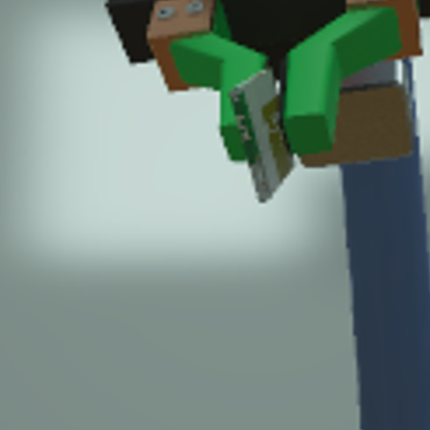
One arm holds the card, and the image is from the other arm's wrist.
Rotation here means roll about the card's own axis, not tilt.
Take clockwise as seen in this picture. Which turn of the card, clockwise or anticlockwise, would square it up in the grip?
clockwise
